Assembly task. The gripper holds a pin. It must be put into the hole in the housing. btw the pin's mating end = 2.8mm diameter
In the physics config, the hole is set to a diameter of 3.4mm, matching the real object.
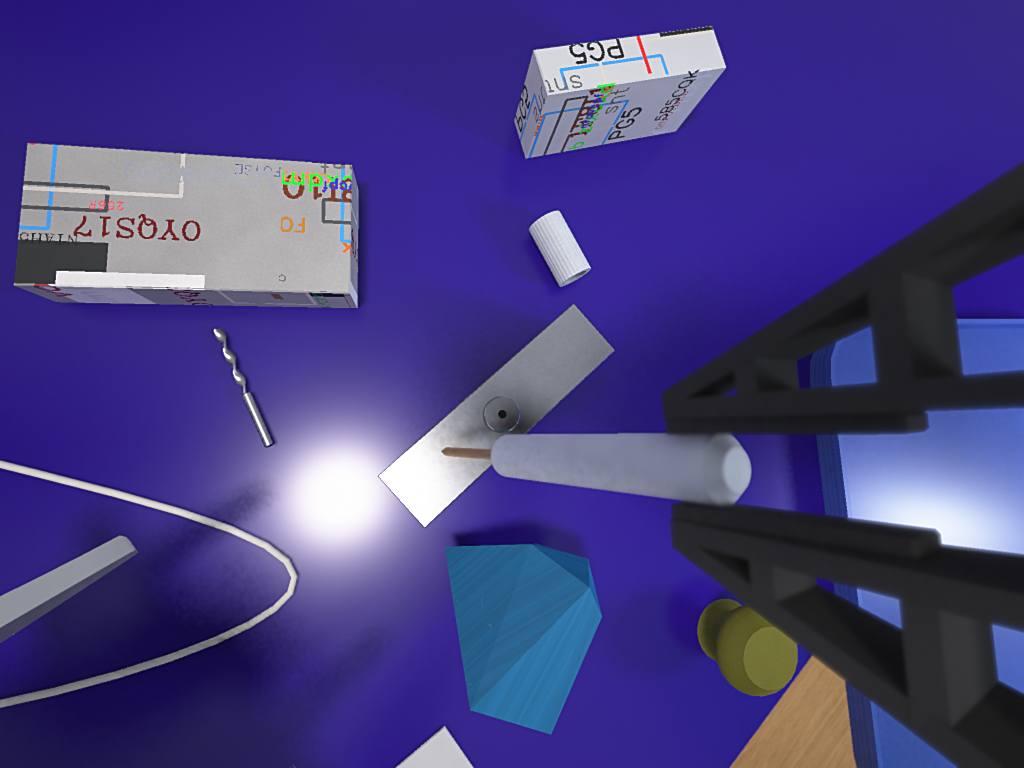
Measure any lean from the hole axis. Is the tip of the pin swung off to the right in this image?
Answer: No.
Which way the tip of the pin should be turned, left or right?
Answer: It should be turned to the right.
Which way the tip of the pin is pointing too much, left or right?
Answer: It points too much to the left.
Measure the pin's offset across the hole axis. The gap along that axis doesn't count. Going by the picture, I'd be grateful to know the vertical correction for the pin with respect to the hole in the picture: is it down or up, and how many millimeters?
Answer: Up, 14.0 mm
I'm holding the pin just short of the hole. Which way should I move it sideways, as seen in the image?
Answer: Right.
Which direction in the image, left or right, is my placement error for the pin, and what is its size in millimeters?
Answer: Left, 24.0 mm
